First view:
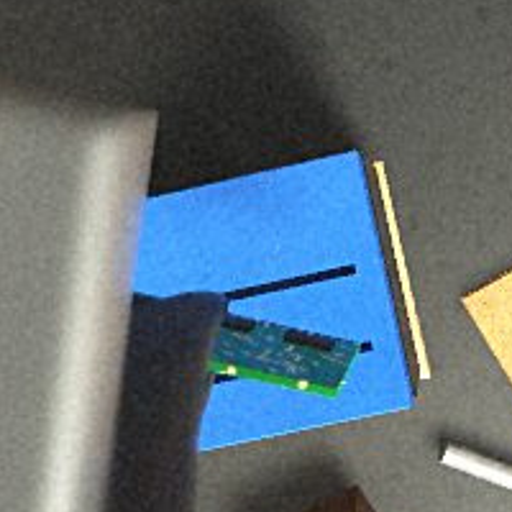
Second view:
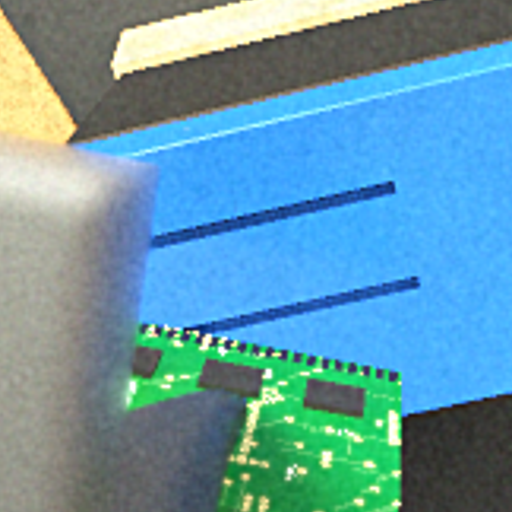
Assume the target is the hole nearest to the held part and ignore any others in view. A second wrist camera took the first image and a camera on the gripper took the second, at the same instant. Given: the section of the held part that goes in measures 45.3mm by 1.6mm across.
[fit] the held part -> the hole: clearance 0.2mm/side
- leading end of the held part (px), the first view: [238, 319]
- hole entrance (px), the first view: [245, 293]
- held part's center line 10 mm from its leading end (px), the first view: [227, 326]
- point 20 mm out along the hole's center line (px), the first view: [223, 298]
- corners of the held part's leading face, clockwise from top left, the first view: [121, 287], [359, 342], [357, 350], [119, 296]
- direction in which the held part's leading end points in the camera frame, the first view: [0.05, -0.13, 0.99]
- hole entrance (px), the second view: [280, 312]
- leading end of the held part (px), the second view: [247, 346]
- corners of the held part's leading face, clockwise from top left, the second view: [92, 311], [399, 371], [397, 380], [91, 322]
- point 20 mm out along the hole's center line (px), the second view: [268, 369]
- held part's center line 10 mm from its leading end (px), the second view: [238, 376]
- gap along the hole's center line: 20.1 mm
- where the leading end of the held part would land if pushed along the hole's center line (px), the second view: [261, 291]
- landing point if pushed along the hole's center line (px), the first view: [258, 311]
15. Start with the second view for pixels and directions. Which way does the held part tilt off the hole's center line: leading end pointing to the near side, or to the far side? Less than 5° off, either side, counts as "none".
none
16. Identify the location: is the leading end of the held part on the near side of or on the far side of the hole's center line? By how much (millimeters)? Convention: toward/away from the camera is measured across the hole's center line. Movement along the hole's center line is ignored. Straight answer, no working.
2.8 mm to the near side
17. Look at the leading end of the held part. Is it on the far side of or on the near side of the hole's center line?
near side
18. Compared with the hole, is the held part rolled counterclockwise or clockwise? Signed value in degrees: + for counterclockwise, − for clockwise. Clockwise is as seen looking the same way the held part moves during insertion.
-25
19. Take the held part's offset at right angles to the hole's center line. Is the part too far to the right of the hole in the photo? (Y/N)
N
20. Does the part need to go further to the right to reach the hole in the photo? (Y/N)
Y
